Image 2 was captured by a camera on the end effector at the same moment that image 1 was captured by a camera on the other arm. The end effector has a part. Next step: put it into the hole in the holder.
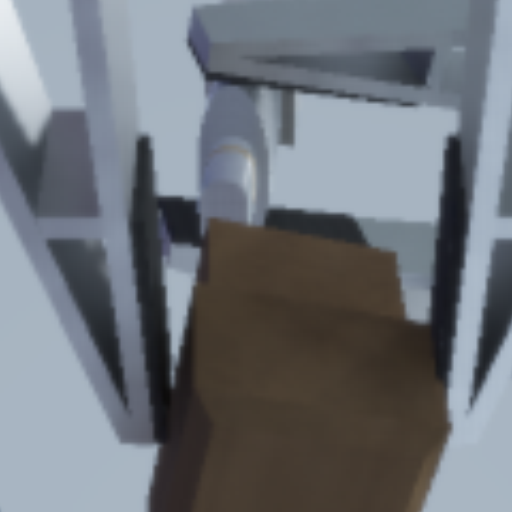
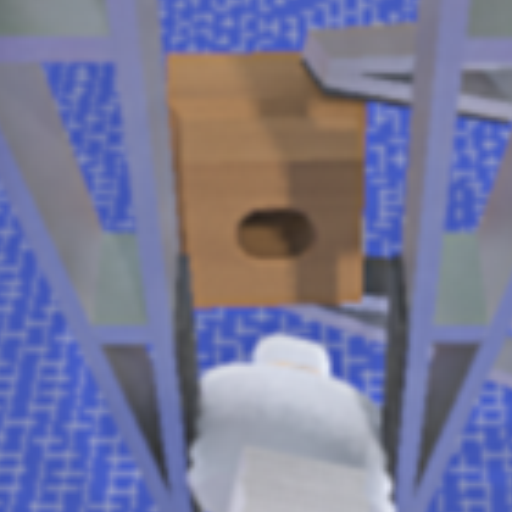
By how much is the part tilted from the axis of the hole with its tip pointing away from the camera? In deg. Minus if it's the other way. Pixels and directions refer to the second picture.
7
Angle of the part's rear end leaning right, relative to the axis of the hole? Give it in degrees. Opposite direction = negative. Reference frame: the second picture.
-3
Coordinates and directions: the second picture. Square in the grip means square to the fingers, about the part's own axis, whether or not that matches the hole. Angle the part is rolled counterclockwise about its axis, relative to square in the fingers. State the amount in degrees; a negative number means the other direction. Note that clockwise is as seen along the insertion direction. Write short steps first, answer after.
Across its tip, its midline runs from [255, 351] to [327, 367]
Square in the fingers, that would run from [254, 359] to [328, 359]
So it's rolled about 13° clockwise
Answer: -13
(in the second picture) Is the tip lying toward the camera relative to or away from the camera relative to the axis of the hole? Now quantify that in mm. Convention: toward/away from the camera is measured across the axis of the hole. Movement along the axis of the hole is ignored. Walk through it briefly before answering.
The second picture: tip at [291, 359], hole at [275, 236]
The first picture: tip at [224, 215], hole at [278, 328]
Let g be the gap along the axis, d the offset away from the second picture's camera, and s the offset to the right in the second picture
s ≈ 0.0 mm
In the second picture it looks 12.2 mm out along the axis: 0.44 g + 0.9 d = 12.2
In the first picture it looks -4.7 mm across the axis (right is positive): -0.93 d + 0.37 s = -4.7
Solving: g = 17.4 mm, d = 5.1 mm
Answer: 5.1 mm away
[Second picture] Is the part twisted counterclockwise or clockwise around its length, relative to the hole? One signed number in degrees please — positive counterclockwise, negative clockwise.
-13
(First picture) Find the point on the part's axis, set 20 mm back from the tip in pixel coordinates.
[241, 137]
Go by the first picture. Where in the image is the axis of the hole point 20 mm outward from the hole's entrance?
[271, 217]
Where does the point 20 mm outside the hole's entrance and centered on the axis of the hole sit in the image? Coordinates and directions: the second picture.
[286, 328]
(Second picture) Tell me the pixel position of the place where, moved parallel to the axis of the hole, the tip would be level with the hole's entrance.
[281, 278]
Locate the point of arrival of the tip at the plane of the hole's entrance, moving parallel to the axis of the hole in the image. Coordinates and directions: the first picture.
[226, 313]
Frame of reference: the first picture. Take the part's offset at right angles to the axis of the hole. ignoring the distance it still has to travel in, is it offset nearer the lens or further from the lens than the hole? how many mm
nearer the lens, 1.8 mm
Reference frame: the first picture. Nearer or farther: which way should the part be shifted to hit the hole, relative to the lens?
Farther
